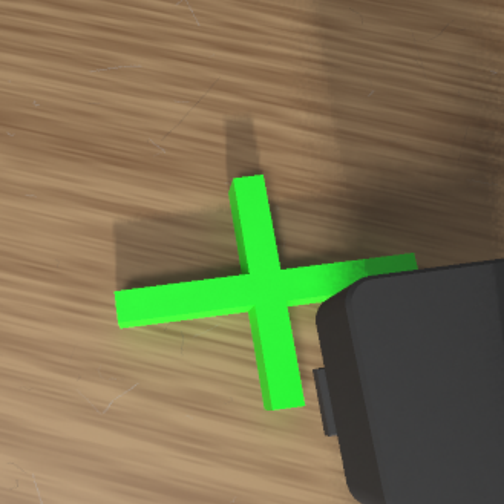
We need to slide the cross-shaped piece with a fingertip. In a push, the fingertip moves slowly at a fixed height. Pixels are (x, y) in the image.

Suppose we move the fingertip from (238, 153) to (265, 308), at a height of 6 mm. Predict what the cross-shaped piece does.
It slides along with almost no turn.
